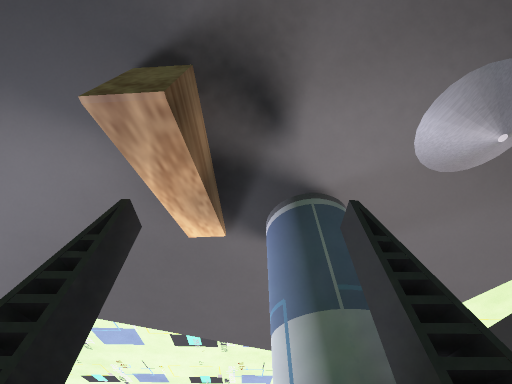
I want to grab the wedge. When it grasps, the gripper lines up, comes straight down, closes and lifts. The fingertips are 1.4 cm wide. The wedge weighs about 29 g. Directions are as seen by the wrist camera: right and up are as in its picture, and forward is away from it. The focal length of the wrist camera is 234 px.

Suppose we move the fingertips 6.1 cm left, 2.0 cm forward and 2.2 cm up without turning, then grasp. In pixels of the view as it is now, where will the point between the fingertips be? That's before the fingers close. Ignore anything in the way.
[106, 160]

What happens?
A finger hits the wedge on the way in.

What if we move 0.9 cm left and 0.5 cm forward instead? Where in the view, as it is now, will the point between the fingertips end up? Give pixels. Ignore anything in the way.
[218, 212]

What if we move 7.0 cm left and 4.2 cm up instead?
[46, 97]

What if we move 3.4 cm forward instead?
[245, 207]

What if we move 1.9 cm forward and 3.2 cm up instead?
[243, 137]

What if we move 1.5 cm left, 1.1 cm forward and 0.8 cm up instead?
[205, 191]

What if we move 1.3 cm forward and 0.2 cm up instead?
[242, 206]

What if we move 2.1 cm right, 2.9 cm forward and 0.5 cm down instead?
[288, 217]
